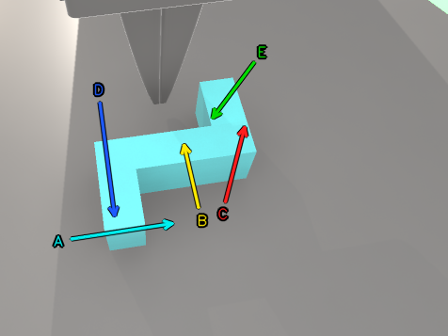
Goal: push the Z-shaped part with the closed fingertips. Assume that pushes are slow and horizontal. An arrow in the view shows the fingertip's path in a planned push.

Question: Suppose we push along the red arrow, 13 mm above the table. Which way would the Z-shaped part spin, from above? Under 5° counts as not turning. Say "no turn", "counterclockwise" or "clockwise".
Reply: counterclockwise
